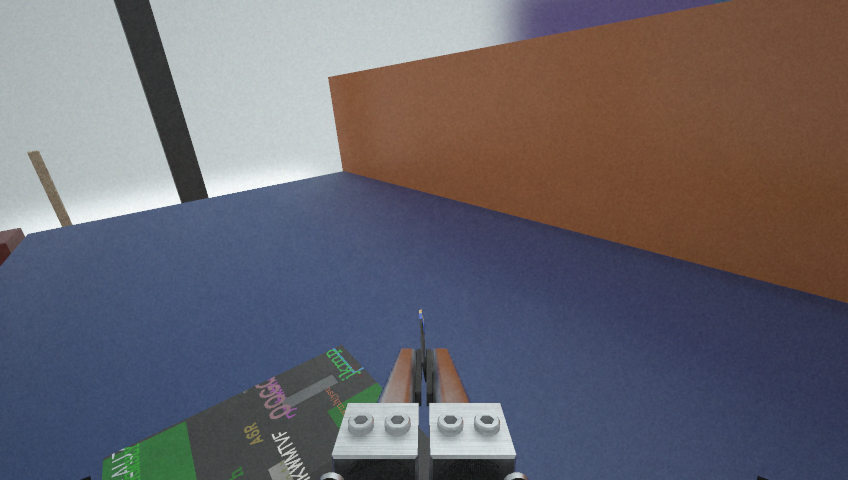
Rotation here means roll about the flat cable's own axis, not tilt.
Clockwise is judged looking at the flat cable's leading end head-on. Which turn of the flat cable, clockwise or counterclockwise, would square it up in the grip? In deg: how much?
10 deg counterclockwise
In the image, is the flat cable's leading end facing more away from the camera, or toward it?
away
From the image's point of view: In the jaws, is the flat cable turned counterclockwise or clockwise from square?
counterclockwise
